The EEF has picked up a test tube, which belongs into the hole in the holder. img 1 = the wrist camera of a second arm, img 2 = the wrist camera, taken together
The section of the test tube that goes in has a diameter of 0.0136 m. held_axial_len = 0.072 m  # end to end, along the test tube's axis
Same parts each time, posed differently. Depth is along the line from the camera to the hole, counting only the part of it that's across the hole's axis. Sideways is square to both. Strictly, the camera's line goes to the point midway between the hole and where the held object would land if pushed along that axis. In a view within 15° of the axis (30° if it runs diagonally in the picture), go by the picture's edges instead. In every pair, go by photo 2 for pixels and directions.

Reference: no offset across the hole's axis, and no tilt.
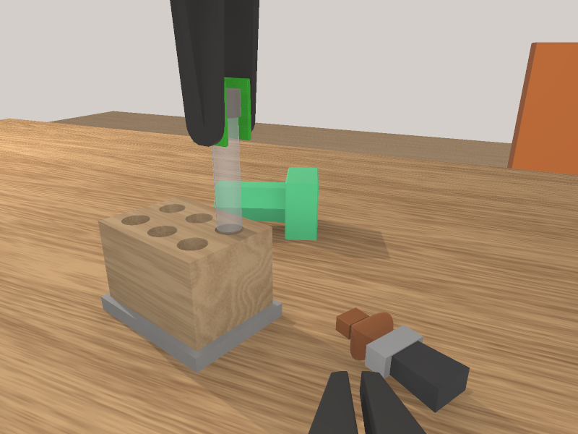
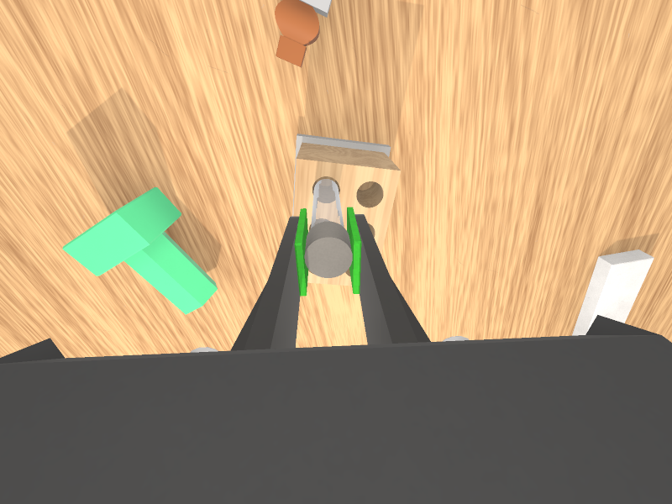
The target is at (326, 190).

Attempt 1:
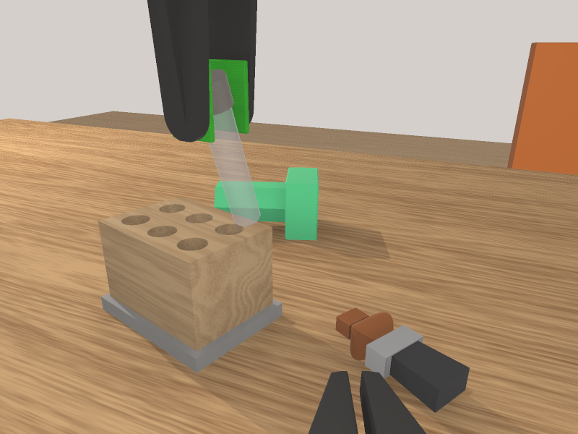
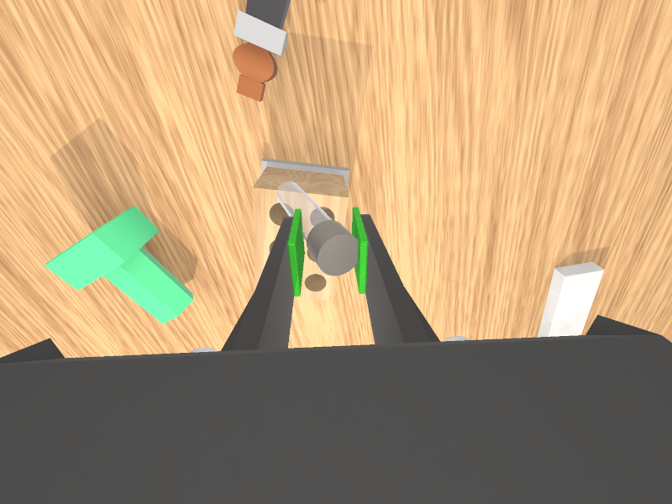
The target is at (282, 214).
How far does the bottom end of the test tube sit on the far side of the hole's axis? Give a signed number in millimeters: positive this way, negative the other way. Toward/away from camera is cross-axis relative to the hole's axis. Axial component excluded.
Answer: -19.0
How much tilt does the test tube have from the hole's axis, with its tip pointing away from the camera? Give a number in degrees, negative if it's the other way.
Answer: 8
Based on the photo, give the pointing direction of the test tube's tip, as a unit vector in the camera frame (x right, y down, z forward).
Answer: [-0.38, -0.46, 0.80]
